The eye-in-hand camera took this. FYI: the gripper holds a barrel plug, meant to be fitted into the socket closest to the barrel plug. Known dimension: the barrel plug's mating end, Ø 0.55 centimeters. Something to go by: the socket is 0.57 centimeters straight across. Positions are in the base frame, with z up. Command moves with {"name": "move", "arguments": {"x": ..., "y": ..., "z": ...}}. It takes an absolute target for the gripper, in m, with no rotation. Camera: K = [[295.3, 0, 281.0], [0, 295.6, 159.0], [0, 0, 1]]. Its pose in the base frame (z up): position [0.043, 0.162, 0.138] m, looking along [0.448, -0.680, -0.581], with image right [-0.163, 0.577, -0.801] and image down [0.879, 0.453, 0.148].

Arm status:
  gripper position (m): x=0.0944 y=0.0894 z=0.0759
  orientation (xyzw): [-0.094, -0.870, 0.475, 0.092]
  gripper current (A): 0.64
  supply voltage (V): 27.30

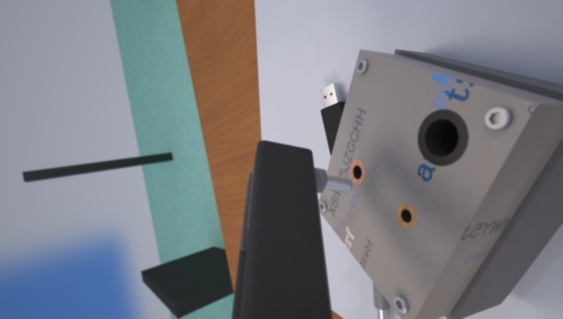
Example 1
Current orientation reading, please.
[-0.094, -0.870, 0.475, 0.092]
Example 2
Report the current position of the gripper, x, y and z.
x=0.0944 y=0.0894 z=0.0759
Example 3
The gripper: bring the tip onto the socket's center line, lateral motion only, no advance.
{"name": "move", "arguments": {"x": 0.0930, "y": 0.0825, "z": 0.0742}}
